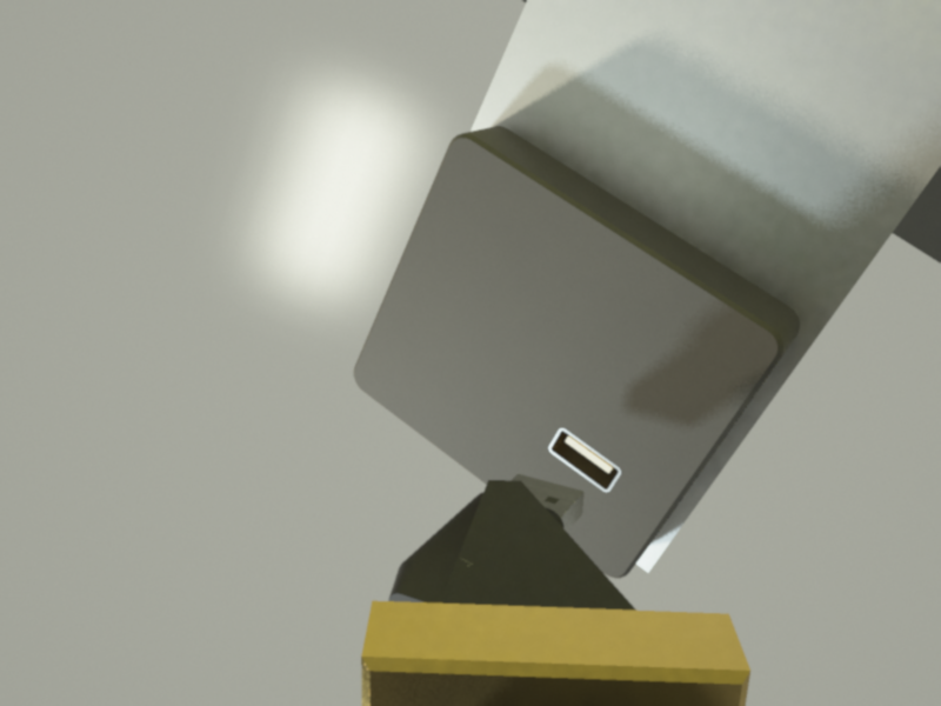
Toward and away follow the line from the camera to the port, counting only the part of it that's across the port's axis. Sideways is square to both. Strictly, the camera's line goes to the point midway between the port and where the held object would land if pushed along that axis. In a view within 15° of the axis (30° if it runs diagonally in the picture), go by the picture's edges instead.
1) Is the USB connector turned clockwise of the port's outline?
No.
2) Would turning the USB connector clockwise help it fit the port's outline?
Yes.
